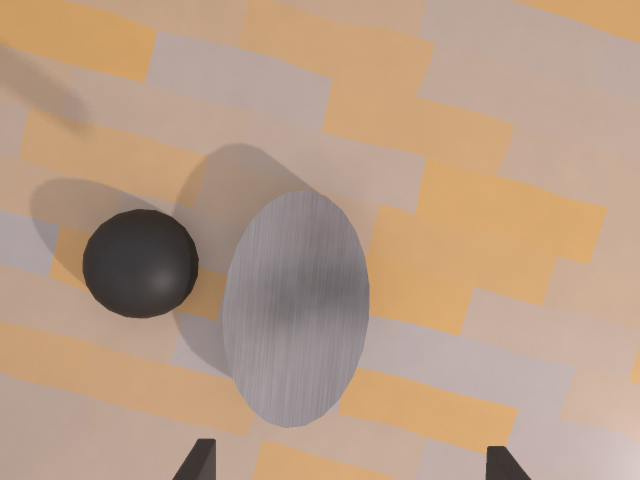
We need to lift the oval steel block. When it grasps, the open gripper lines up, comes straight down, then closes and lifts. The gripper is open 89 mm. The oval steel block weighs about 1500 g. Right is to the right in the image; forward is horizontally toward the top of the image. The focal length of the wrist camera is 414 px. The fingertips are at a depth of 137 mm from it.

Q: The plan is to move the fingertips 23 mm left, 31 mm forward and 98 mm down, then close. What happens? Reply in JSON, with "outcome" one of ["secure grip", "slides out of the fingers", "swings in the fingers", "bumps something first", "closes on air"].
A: {"outcome": "secure grip"}

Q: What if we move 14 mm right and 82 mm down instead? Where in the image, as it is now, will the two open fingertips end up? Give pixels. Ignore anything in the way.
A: (282, 369) and (451, 373)

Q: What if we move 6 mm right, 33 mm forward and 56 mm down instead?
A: (260, 320) and (454, 324)

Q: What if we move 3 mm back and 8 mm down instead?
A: (222, 455) and (475, 462)

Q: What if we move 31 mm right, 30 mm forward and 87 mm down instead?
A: (316, 310) and (482, 314)
